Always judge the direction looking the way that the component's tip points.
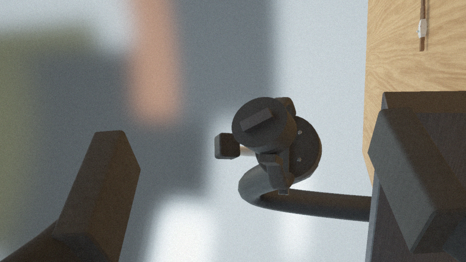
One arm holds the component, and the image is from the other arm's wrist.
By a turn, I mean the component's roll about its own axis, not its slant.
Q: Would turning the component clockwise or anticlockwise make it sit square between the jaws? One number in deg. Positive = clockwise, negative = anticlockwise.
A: -26.0
